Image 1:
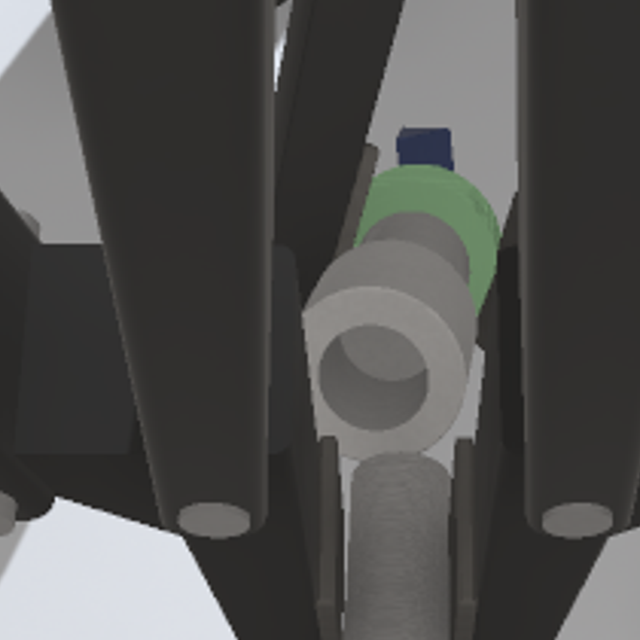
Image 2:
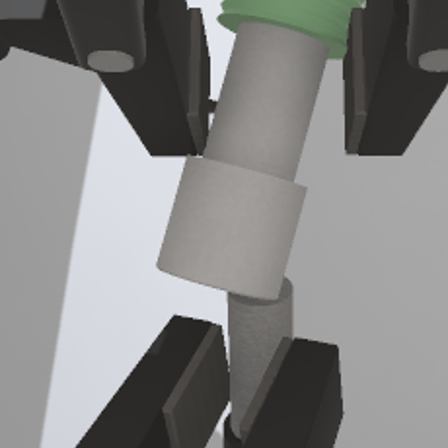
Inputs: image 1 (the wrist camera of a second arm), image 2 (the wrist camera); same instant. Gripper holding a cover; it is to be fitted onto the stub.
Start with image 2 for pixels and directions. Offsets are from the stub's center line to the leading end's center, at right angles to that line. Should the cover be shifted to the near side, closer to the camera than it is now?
No
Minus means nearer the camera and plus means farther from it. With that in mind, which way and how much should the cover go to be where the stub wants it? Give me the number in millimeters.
+7.2 mm
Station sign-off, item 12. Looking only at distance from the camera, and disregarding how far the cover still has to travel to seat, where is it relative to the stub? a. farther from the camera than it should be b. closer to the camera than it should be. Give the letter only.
b
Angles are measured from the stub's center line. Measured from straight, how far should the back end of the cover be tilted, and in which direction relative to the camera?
27°, toward the camera
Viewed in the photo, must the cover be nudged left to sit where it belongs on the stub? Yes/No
No
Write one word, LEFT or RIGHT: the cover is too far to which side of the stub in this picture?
LEFT
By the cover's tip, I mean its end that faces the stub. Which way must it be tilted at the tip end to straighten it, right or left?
right
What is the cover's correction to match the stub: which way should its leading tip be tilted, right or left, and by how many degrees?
Right, 17 degrees
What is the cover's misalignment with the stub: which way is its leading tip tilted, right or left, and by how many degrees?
Left, 17 degrees
